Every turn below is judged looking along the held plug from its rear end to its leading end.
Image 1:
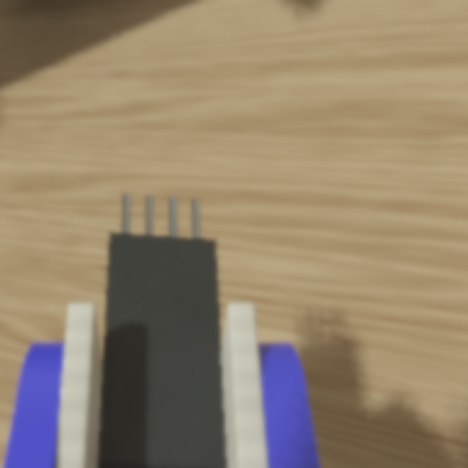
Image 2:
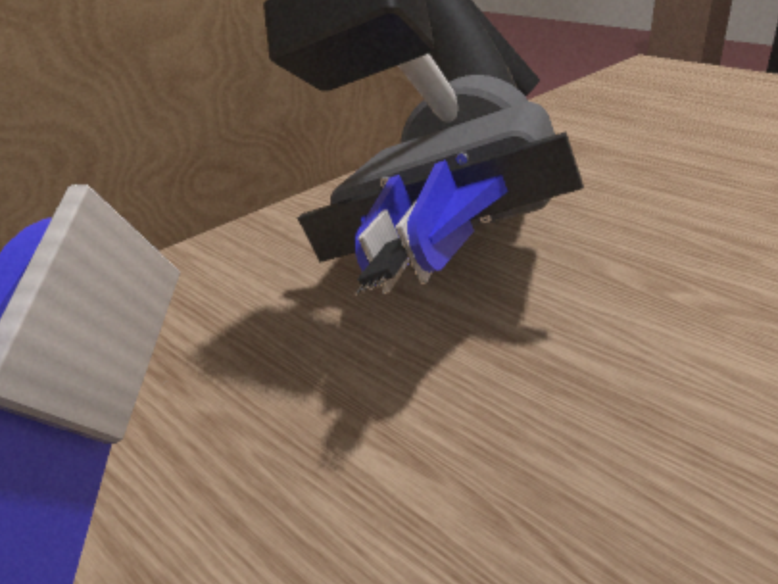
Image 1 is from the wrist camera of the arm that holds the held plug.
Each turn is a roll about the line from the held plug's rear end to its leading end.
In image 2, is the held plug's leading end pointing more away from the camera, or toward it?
toward
